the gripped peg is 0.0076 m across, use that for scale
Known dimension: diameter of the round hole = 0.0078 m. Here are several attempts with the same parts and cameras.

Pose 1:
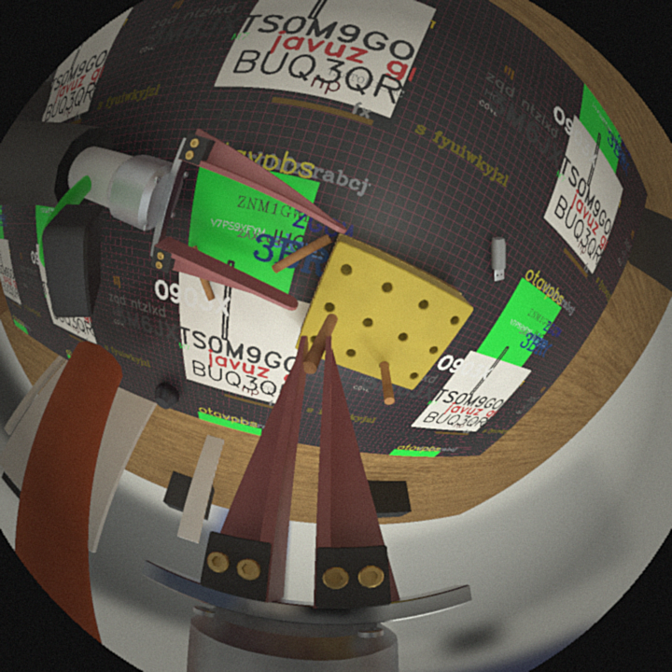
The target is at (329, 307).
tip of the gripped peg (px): (332, 318)
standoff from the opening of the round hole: 20.8 mm

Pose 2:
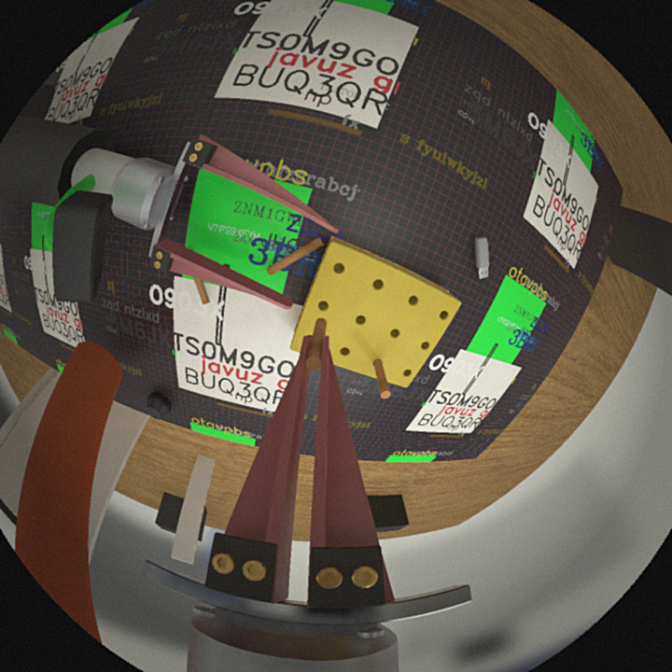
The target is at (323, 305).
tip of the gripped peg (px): (321, 322)
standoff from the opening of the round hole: 26.8 mm

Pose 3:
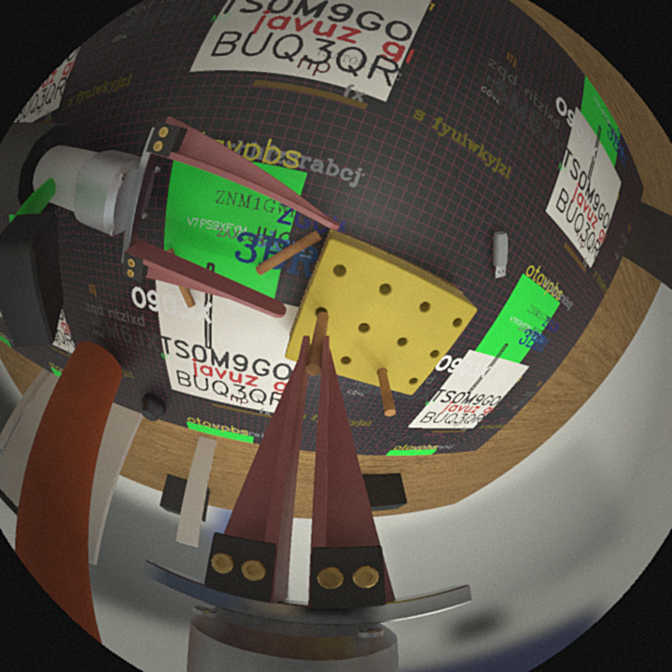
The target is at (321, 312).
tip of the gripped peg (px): (323, 316)
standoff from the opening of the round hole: 2.1 mm

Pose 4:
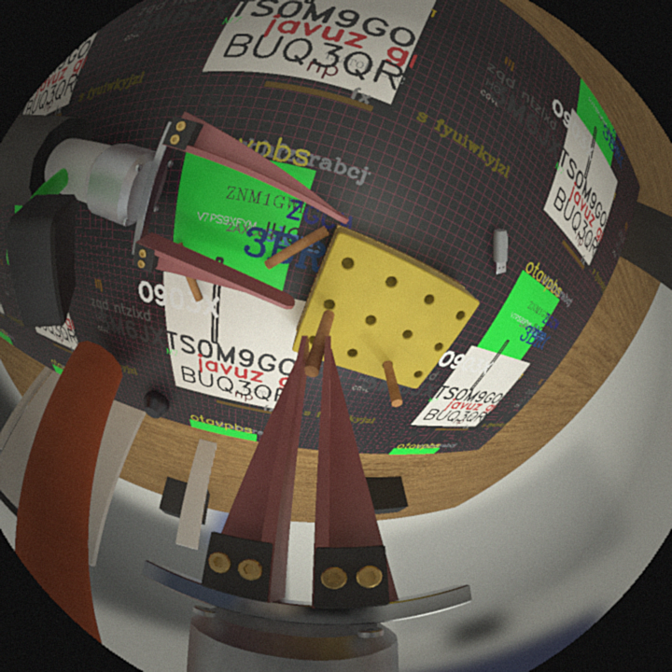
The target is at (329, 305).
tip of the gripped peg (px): (328, 314)
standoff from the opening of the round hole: 8.9 mm

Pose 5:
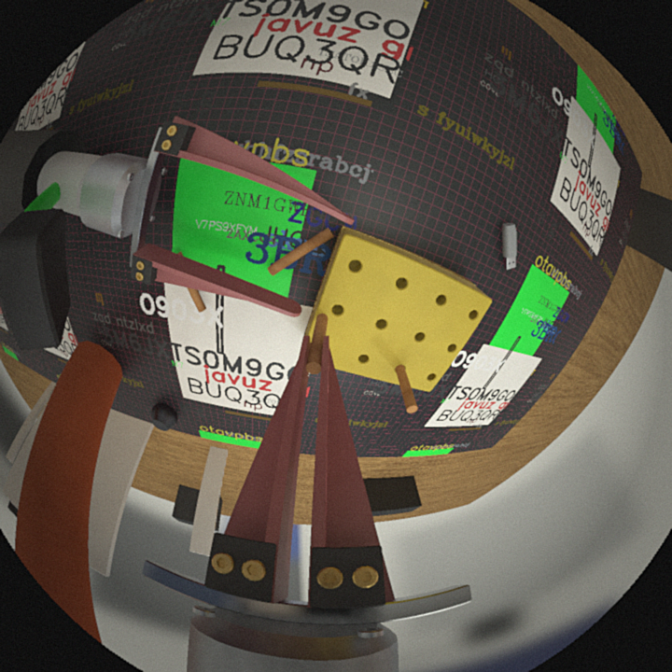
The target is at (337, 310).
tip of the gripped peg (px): (322, 318)
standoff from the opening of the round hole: 0.3 mm

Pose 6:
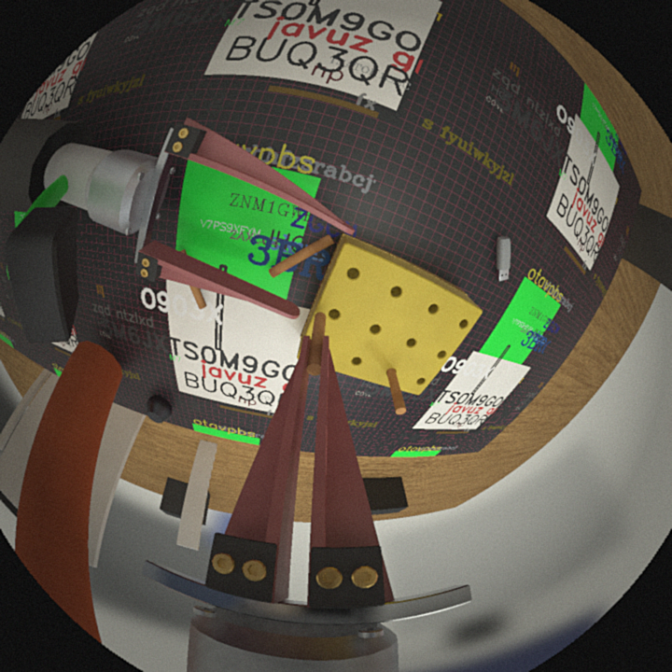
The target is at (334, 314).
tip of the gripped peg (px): (320, 317)
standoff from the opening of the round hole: 6.0 mm

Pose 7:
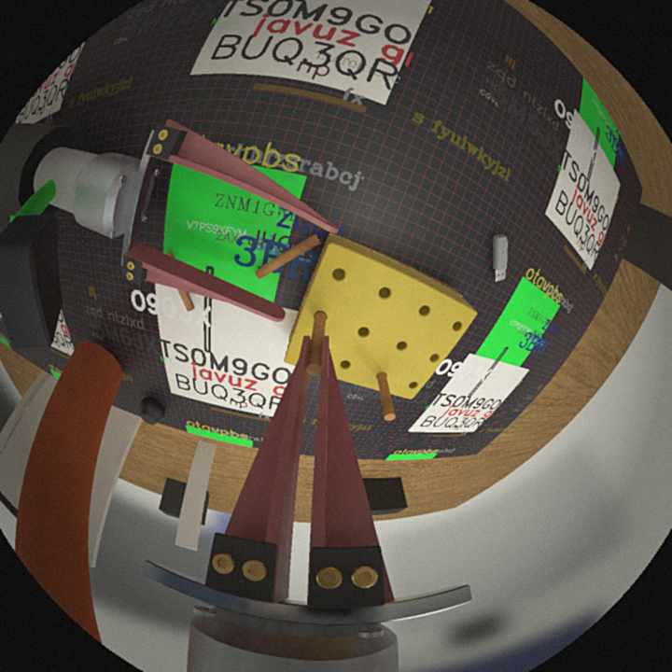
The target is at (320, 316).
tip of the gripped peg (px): (320, 317)
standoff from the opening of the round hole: 0.1 mm
